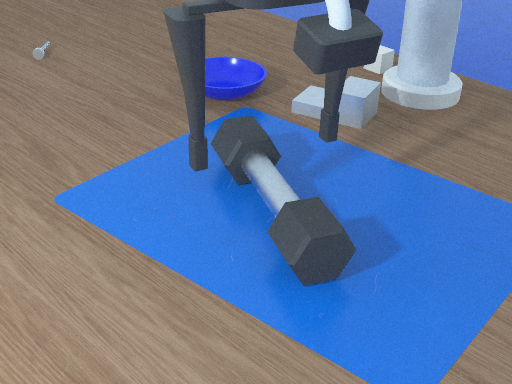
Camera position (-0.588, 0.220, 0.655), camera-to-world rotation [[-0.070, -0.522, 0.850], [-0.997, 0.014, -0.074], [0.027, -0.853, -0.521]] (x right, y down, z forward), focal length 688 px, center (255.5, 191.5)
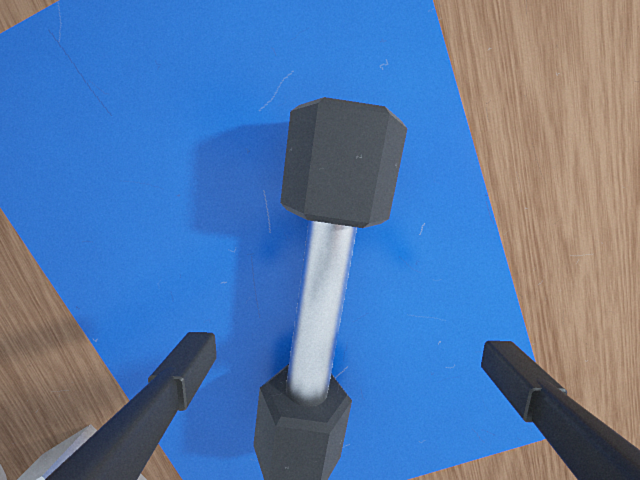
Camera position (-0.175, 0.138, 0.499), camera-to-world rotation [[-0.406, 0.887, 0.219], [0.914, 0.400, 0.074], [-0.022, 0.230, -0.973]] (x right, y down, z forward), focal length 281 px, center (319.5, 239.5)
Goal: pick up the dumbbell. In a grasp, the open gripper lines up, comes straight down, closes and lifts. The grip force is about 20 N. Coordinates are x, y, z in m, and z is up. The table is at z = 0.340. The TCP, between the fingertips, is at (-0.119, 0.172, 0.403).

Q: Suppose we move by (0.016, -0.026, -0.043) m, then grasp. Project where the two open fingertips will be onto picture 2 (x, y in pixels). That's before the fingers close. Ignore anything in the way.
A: (192, 303) and (380, 309)

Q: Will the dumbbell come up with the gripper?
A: Yes

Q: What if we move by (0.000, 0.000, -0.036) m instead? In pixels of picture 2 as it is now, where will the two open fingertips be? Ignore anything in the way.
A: (243, 304) and (443, 309)
